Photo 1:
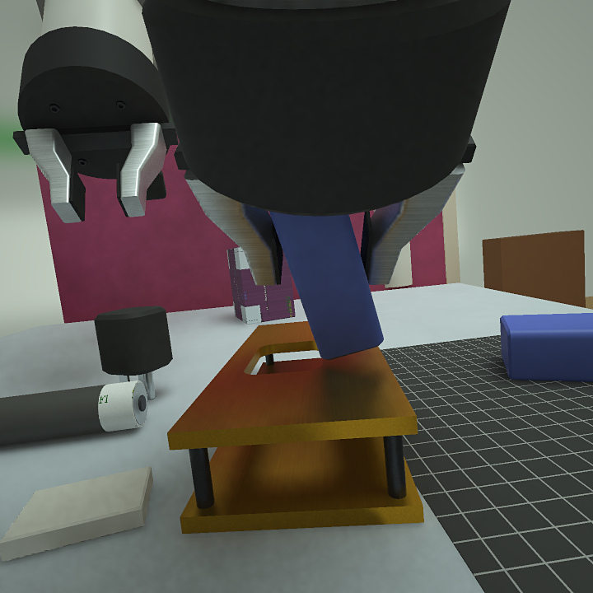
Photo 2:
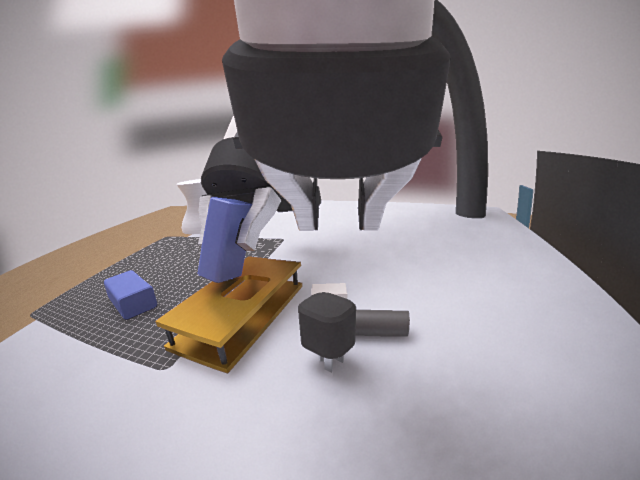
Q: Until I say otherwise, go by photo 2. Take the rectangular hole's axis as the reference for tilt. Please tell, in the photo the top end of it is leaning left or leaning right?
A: right

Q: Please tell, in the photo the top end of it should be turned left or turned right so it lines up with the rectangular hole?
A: left

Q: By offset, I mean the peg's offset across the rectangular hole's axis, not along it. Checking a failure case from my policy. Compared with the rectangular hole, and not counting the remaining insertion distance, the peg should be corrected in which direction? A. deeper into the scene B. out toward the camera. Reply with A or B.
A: B

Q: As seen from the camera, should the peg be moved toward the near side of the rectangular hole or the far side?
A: near

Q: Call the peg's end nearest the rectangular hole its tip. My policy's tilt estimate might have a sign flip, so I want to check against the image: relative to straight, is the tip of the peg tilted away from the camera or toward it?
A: The tip is tilted toward the camera.

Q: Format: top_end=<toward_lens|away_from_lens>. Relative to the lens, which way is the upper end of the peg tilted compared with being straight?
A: top_end=away_from_lens

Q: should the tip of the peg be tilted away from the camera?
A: yes

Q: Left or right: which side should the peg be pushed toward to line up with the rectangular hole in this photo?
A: right
